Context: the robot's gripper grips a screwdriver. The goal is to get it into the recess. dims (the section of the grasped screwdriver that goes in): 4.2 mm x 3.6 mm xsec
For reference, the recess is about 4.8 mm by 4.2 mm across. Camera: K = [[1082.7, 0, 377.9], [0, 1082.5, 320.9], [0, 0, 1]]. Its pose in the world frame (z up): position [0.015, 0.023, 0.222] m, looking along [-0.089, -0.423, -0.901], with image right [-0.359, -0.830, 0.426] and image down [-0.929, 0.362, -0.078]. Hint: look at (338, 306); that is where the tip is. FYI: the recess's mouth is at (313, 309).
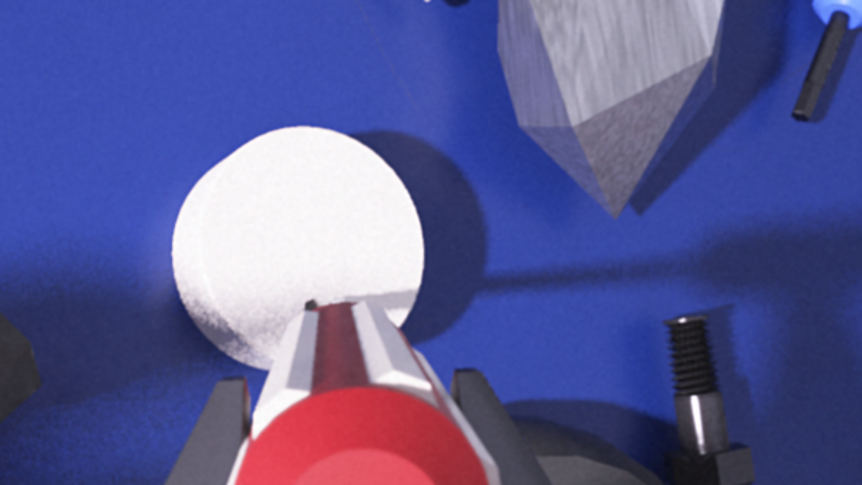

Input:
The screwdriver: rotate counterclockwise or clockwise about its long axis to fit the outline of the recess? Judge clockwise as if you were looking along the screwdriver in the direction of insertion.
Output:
counterclockwise

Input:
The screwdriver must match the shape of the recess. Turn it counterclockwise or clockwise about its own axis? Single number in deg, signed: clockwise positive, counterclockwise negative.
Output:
-19
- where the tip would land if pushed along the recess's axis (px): (333, 307)
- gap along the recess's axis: 2.4 mm
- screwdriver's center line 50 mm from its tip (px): (341, 335)

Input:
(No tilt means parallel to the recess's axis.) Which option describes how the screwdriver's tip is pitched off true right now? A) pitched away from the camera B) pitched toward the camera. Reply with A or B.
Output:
A

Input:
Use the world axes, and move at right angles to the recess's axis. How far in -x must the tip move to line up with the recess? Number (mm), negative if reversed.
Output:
-1.2

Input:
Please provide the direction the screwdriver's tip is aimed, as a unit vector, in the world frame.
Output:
[0.02, -0.42, -0.91]

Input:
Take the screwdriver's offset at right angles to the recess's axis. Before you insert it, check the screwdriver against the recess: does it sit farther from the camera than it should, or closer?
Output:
Farther

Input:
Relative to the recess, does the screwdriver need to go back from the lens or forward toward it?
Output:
Forward toward the lens, 4.2 mm.

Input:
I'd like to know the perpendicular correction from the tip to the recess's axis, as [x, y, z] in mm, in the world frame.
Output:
[1.2, 4.1, 0.0]
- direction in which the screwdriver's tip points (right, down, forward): [-0.05, -0.10, 0.99]

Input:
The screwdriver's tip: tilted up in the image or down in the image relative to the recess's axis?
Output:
up

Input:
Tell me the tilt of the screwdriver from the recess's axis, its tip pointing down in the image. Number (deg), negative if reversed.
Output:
-5

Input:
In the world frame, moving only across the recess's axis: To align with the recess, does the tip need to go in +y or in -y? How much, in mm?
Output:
+y, 4.1 mm

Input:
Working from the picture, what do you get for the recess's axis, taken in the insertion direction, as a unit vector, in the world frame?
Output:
[0.00, 0.00, -1.00]
